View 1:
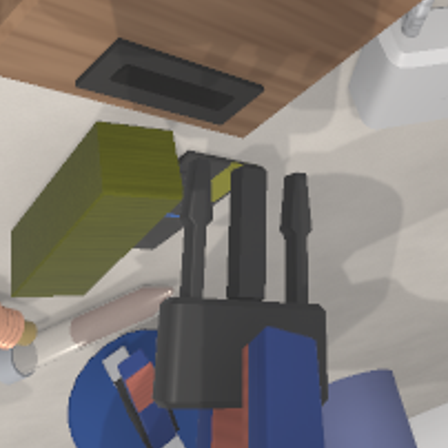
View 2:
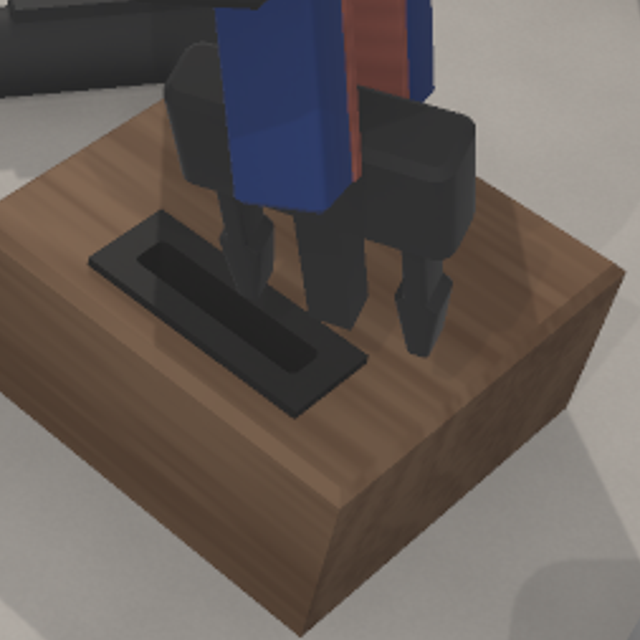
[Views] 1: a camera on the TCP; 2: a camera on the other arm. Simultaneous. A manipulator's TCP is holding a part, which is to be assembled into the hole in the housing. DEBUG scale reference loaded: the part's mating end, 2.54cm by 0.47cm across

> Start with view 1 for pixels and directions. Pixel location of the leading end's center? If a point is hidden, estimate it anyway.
[248, 168]
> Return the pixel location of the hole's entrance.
[175, 89]
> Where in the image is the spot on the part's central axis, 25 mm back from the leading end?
[245, 318]
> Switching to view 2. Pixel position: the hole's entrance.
[225, 305]
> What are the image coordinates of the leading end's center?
[338, 308]
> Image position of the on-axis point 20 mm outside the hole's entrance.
[249, 180]
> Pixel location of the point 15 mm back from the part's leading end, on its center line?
[329, 235]
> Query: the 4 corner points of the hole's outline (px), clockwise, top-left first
[133, 259], [162, 239], [321, 353], [292, 376]
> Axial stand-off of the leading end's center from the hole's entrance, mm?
12.7 mm
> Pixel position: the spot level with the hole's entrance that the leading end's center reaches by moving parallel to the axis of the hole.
[318, 384]
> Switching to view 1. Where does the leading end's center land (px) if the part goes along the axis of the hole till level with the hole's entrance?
[234, 111]
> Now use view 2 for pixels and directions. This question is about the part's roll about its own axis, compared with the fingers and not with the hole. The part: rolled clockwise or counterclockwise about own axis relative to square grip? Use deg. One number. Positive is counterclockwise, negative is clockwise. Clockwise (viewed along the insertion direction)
1
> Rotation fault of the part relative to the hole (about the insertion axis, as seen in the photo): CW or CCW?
CCW
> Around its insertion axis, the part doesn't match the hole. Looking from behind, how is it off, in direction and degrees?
Counter-clockwise by 16°
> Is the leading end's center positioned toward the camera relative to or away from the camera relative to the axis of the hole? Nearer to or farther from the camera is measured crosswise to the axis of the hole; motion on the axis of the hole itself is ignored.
Toward
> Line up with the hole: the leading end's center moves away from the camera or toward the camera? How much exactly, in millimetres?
Away, 9.5 mm
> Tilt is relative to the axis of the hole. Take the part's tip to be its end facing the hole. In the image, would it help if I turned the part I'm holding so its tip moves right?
No
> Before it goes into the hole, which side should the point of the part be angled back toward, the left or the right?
It should be angled back toward the left.
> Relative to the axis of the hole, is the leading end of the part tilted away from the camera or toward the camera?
Away
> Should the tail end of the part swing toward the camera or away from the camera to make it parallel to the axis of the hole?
Away
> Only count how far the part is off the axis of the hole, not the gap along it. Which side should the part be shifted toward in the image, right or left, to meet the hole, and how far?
Left, 12.8 mm
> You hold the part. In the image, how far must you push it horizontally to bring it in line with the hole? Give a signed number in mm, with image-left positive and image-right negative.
+12.8 mm
